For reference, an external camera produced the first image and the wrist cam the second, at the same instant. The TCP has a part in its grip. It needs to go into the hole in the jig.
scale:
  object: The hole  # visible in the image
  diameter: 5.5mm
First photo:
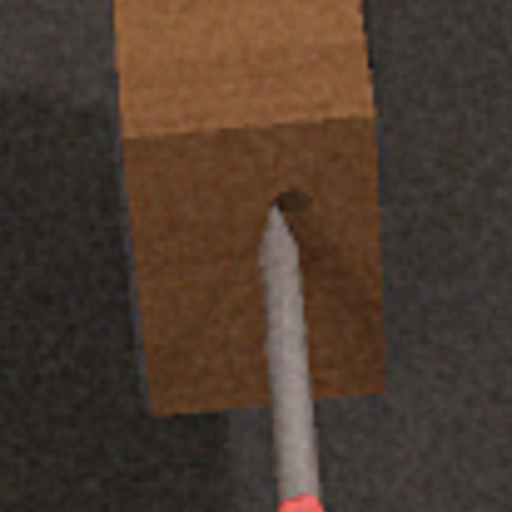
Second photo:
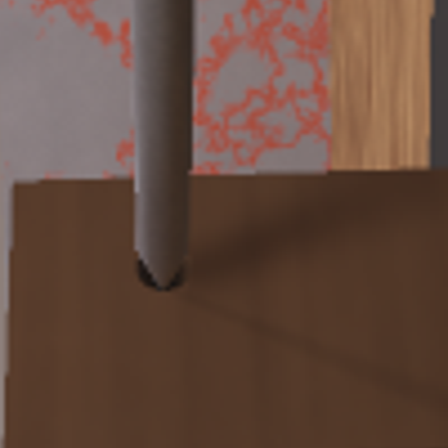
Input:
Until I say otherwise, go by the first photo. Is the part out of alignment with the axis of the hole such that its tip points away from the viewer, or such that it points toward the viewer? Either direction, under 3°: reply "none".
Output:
none
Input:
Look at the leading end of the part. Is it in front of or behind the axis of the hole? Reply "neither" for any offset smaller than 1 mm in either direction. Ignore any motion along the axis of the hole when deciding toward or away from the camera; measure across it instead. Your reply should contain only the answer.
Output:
neither
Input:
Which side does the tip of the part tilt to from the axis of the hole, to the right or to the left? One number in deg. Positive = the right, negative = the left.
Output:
1
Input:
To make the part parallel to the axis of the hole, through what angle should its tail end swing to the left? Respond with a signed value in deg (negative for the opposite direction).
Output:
-1
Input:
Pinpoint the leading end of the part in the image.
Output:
[274, 207]
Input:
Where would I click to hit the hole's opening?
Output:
[292, 204]
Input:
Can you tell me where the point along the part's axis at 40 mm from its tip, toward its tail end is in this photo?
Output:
[295, 454]
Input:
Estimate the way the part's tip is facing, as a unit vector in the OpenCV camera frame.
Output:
[-0.13, -0.66, 0.74]
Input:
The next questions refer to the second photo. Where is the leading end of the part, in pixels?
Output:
[163, 286]
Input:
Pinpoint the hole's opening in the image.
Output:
[163, 267]
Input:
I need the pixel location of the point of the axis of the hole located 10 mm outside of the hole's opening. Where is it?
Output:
[161, 210]
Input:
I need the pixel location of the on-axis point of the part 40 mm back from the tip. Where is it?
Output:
[162, 18]
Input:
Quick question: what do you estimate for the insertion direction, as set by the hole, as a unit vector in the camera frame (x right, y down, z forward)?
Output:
[0.01, 0.53, 0.85]
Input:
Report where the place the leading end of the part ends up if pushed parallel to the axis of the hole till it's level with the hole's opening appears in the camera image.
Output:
[163, 287]
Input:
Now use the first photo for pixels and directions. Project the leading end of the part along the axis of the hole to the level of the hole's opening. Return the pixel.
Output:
[274, 206]
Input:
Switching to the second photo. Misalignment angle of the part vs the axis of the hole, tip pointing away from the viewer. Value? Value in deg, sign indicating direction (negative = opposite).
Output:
1
